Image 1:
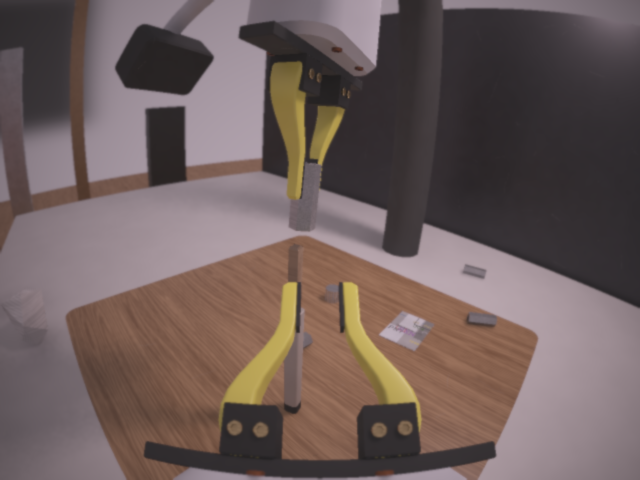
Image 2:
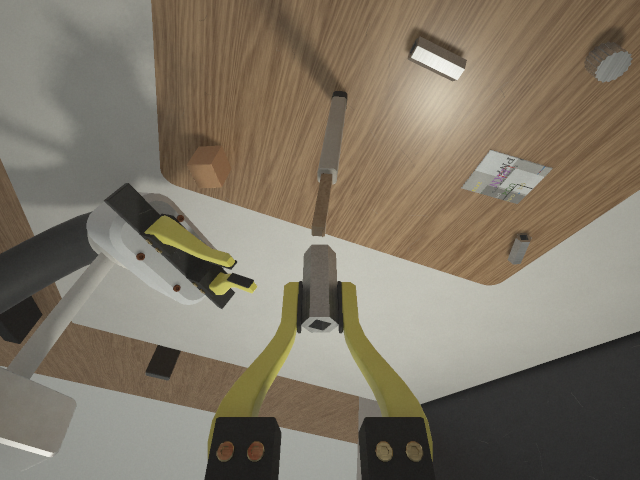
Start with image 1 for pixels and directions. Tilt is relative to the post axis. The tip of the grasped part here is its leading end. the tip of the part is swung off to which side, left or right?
left
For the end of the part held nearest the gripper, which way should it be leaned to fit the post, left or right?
left
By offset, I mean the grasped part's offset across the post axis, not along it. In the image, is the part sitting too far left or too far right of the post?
Right
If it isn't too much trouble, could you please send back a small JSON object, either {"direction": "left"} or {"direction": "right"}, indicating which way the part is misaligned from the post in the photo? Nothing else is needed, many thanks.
{"direction": "right"}
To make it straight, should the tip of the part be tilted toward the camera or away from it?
The tip should be tilted 6° away from the camera.
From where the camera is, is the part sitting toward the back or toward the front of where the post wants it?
back
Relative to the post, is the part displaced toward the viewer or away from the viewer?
Away from the viewer
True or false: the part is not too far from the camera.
False
